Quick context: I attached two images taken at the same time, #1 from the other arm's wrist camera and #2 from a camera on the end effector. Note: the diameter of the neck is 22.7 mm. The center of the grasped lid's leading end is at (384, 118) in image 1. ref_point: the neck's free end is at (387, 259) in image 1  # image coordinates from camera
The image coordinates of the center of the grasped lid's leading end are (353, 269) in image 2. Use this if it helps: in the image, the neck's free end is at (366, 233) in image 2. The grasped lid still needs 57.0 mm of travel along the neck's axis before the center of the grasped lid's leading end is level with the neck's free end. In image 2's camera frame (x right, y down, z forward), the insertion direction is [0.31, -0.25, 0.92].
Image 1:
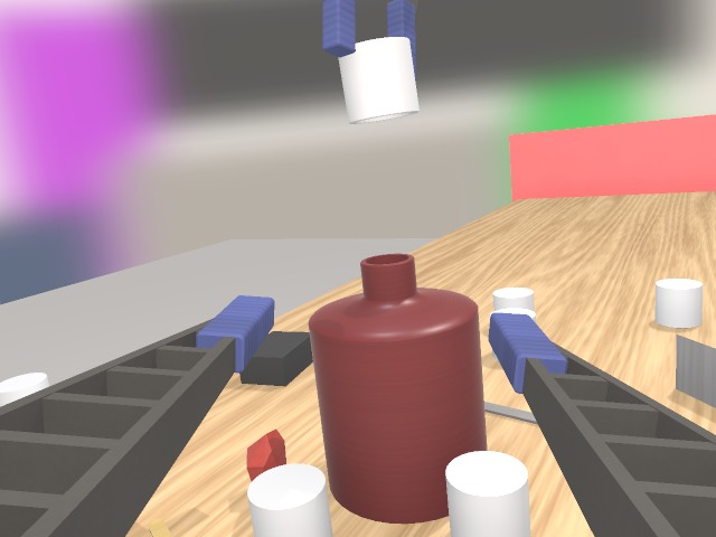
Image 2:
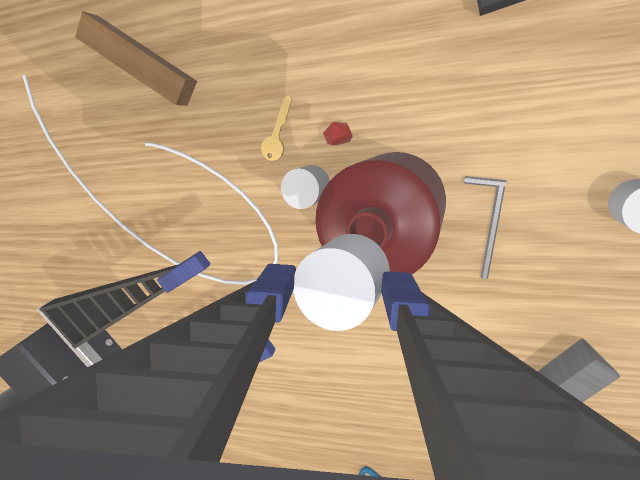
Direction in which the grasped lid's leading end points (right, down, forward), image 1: [0.16, 0.97, 0.18]
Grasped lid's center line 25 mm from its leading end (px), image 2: (335, 287)
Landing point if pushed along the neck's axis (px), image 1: (397, 255)
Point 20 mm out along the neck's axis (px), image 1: (382, 211)
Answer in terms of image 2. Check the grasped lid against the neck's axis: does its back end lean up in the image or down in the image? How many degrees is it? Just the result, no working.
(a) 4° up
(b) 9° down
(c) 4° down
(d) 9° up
a
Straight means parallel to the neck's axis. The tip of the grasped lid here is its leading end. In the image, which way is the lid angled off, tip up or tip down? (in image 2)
Tip down
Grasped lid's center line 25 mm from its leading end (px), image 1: (374, 53)
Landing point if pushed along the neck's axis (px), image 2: (379, 235)
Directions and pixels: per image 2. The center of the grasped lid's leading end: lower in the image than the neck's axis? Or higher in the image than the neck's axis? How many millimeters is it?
Lower, 0.5 mm
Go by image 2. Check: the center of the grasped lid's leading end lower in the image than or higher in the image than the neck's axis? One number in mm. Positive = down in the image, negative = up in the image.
0.5
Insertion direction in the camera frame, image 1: [0.11, 0.97, 0.21]
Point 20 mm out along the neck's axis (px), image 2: (357, 243)
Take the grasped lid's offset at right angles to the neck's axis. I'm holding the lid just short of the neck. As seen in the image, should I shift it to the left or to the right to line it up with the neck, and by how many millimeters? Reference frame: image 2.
To the left, 6.9 mm
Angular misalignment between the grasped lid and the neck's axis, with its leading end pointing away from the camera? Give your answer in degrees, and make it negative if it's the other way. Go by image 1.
-2
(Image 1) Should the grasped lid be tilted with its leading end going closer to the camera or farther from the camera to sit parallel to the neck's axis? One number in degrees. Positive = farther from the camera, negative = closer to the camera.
2
